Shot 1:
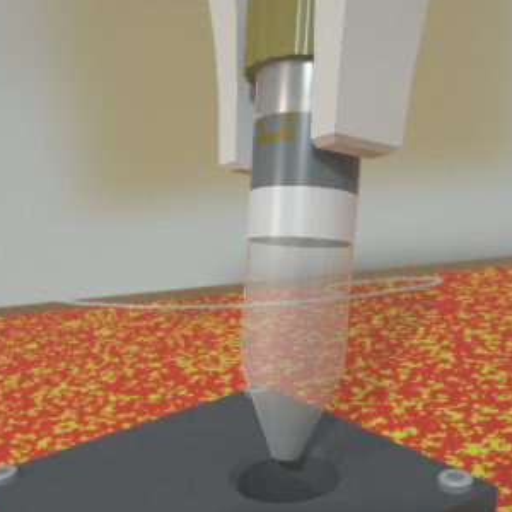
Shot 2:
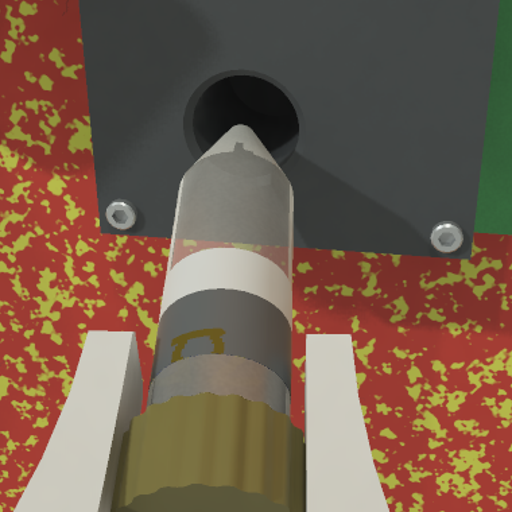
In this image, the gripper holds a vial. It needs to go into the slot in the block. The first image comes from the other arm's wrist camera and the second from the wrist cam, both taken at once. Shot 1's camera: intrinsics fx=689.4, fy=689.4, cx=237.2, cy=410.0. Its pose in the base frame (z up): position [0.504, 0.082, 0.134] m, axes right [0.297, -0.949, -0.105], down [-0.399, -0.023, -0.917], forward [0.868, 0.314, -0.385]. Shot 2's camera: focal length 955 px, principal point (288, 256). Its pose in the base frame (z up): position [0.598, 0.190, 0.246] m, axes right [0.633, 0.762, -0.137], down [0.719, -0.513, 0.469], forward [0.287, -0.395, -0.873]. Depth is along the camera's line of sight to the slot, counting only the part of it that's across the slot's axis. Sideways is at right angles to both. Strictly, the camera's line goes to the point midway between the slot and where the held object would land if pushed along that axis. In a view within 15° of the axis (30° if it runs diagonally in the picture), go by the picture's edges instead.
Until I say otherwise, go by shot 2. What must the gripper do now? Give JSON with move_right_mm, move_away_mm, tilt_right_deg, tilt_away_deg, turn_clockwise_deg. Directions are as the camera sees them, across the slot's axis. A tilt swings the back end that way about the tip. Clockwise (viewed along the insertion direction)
{"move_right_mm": 0.1, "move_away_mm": 0.2, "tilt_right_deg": -13, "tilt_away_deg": -11, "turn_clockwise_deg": 0}
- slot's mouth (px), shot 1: (287, 472)
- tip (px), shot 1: (285, 457)
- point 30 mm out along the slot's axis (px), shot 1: (276, 338)
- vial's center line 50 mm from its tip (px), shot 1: (302, 215)
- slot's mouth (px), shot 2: (244, 130)
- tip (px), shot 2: (241, 135)
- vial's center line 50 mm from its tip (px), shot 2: (226, 317)
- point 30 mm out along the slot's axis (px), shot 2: (214, 189)
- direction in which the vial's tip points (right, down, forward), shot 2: [0.01, -0.69, 0.72]
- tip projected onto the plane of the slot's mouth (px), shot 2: (244, 129)
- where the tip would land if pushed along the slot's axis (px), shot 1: (286, 472)
